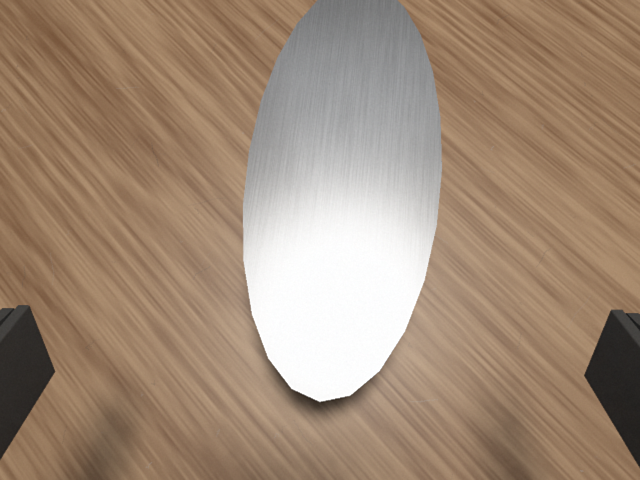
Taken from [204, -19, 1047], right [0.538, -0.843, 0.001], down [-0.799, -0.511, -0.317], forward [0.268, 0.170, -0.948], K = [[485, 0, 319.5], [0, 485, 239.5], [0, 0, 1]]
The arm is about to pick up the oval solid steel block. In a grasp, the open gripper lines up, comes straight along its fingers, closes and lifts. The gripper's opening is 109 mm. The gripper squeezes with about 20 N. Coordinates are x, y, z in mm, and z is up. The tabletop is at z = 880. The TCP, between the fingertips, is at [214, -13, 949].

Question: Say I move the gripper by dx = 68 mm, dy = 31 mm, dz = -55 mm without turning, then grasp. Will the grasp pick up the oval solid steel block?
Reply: Yes

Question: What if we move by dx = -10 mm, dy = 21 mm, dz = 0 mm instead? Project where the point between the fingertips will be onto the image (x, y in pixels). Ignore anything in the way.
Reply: [204, 324]
